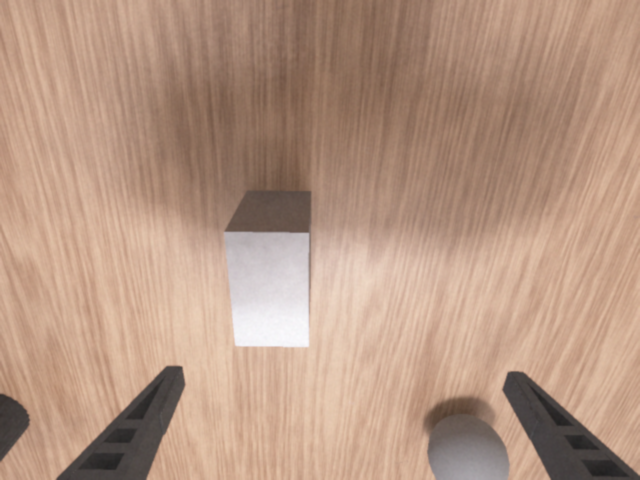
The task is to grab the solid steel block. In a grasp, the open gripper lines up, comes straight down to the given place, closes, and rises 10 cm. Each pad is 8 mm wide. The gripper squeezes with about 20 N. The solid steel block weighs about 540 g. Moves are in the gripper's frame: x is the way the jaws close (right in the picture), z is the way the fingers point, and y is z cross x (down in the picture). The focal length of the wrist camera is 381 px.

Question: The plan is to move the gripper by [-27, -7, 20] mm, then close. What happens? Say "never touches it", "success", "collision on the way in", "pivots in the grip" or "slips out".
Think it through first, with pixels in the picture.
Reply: Open fingertips: [123, 318] and [408, 323]
Their height above the table: 58 mm
Way in: clear.
Between the pads: nothing. They close 11 mm short of it.
Answer: never touches it
